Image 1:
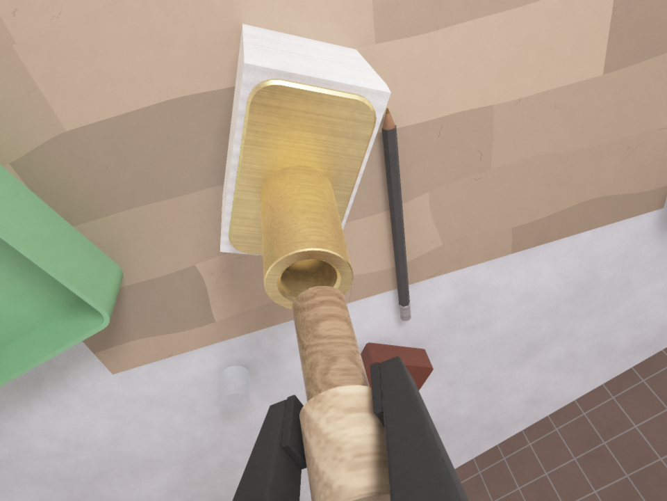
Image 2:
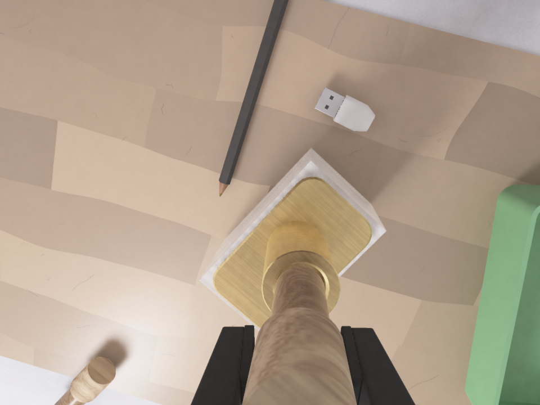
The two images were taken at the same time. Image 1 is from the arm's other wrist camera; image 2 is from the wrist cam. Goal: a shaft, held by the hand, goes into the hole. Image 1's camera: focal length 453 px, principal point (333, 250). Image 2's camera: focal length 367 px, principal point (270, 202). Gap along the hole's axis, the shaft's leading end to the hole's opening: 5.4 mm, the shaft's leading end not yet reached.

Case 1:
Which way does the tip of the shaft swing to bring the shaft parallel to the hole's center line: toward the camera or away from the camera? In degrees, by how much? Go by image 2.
toward, 1.0 degrees

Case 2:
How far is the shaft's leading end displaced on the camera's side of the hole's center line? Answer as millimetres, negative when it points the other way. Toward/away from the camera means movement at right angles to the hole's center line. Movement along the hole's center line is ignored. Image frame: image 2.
2.8

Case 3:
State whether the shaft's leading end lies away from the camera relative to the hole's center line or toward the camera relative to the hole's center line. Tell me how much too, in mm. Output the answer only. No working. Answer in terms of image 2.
toward, 2.8 mm
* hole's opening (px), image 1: (309, 282)
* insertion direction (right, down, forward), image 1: [-0.14, -0.68, 0.72]
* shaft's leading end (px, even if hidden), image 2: (299, 287)
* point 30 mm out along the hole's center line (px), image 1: (321, 368)
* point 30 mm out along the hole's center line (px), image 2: (306, 336)

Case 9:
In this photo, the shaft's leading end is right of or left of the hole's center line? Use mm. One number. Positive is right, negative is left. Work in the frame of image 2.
-0.3

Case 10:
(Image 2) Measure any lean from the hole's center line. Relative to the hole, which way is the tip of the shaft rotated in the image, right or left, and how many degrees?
Right, 2.6 degrees

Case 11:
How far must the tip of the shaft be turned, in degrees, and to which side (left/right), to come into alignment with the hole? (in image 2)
2.6 degrees, left
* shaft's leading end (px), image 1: (317, 299)
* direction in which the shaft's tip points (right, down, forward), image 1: [-0.19, -0.66, 0.72]
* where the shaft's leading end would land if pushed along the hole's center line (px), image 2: (299, 280)
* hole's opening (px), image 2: (300, 288)
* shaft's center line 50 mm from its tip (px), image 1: (355, 471)
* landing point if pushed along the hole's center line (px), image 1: (315, 286)
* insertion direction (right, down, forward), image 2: [0.03, -0.19, 0.98]

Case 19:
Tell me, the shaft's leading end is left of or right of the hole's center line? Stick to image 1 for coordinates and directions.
right
